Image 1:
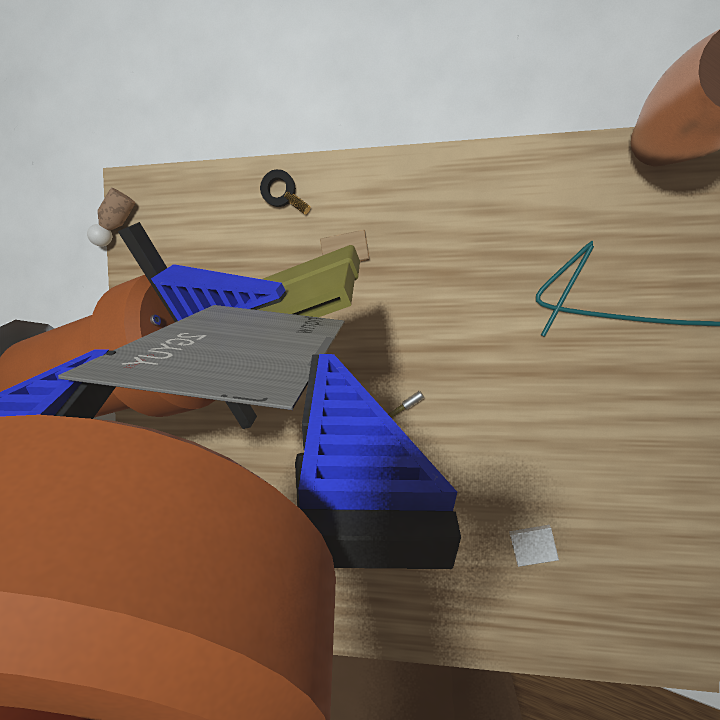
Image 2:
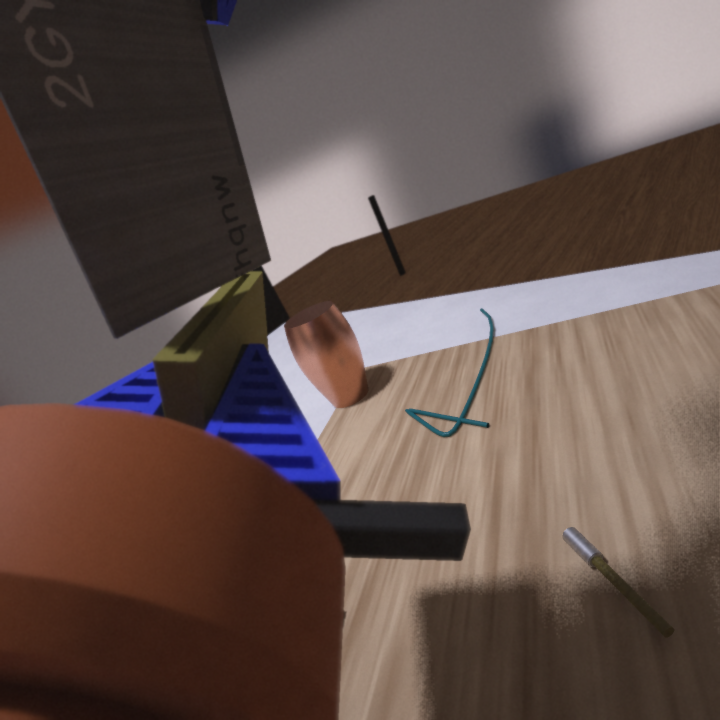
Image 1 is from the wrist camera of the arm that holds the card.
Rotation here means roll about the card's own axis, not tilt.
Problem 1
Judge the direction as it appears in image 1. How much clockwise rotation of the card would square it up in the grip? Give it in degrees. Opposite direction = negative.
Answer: -4
